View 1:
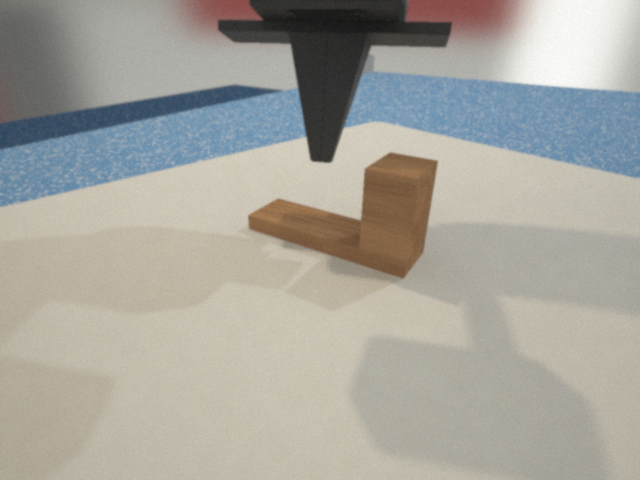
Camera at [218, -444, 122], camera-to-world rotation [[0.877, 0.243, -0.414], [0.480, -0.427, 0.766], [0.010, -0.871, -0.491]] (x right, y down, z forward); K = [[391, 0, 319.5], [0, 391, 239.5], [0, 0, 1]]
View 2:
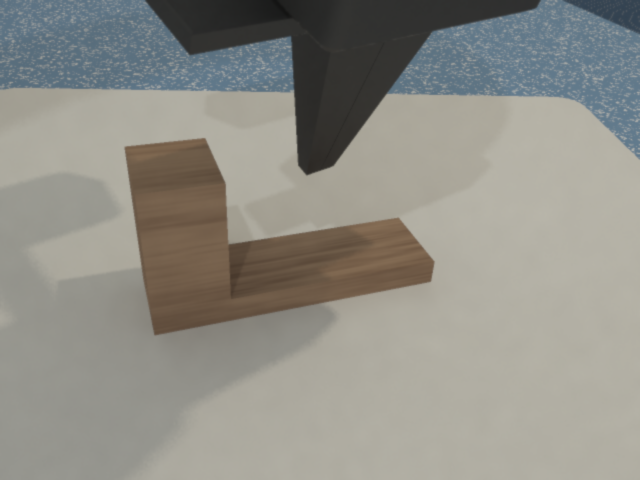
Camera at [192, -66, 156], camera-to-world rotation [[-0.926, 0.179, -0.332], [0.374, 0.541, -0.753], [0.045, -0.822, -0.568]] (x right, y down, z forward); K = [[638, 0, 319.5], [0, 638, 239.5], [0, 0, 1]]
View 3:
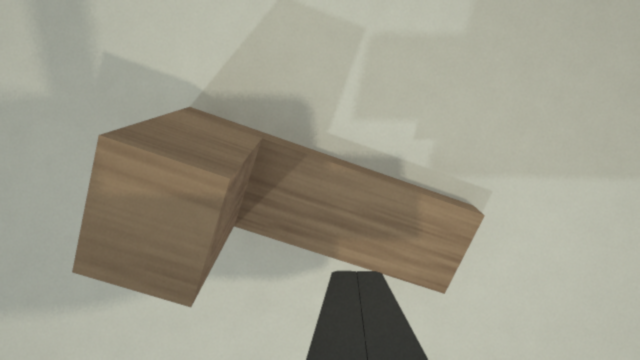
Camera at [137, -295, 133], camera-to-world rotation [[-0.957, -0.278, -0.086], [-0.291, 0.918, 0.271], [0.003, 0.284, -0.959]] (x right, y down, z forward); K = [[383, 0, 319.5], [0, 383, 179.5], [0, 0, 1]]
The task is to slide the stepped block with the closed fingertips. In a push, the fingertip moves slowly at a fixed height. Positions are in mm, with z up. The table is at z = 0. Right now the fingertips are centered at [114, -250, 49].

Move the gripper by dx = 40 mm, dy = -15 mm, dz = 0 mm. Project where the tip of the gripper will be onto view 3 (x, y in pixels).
[212, 177]

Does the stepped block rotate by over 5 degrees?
Yes

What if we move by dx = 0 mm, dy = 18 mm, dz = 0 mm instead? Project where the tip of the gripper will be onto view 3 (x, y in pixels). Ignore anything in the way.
[334, 334]

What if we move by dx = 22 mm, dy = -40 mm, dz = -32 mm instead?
[316, 85]
